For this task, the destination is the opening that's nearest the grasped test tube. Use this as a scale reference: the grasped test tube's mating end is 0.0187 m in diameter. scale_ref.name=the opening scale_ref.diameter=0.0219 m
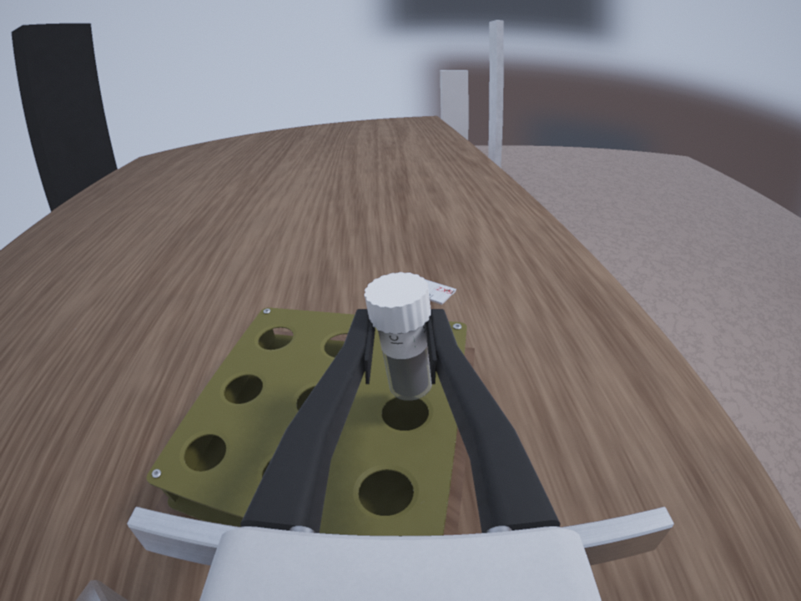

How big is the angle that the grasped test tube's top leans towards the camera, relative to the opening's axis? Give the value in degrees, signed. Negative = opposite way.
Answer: 0
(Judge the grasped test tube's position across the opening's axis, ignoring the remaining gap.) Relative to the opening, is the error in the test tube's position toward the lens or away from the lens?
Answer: Away from the lens
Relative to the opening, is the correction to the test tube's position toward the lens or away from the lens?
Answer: Toward the lens
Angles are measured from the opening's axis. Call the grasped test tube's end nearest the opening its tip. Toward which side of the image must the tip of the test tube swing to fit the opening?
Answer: Left
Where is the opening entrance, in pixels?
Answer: [405, 411]
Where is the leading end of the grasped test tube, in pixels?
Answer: [410, 386]
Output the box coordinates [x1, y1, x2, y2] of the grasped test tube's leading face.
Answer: [391, 372, 429, 400]
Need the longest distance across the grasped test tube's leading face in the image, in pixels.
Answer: 38
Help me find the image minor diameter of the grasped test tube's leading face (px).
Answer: 27
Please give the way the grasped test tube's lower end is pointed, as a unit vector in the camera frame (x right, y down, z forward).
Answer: [0.12, 0.82, 0.55]
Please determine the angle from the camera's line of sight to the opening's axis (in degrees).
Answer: 41
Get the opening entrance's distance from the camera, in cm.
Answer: 18.9 cm
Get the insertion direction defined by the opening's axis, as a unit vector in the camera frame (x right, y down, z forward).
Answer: [0.05, 0.83, 0.56]
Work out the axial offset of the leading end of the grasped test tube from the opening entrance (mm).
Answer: 14.3
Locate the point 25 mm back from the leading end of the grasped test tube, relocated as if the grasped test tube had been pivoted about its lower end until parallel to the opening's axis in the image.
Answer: [409, 342]
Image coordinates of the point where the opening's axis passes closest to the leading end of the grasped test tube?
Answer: [403, 390]
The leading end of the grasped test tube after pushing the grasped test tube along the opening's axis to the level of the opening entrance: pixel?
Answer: [411, 407]
